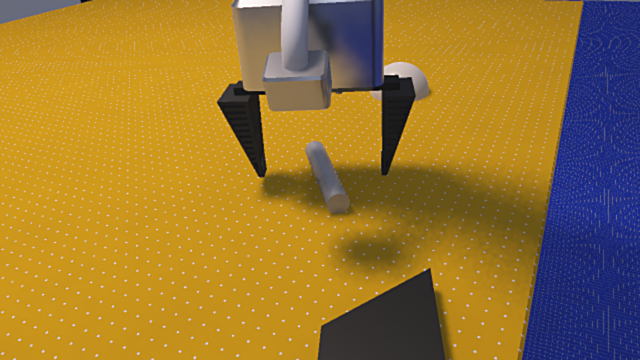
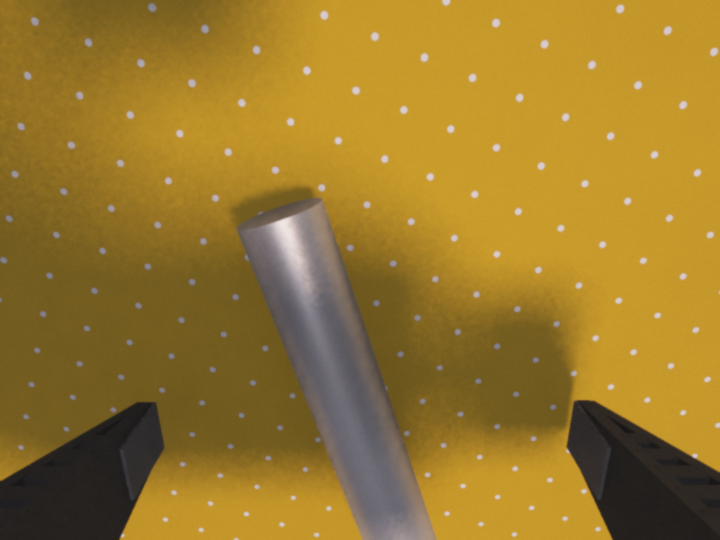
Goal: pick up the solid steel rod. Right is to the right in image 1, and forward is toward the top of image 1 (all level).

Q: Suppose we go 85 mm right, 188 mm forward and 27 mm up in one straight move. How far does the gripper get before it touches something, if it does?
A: All the way
